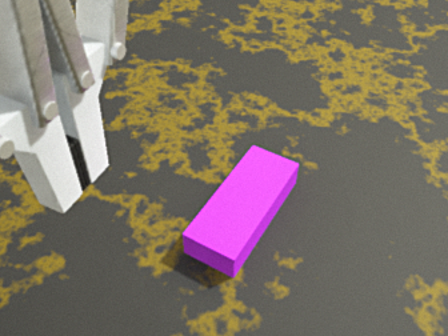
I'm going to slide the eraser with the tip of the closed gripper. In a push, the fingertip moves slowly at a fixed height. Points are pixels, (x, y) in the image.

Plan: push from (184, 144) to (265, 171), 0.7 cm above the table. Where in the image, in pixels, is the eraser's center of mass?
(244, 206)

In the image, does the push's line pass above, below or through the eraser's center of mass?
Above it

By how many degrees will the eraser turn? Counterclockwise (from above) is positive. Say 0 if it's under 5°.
-25
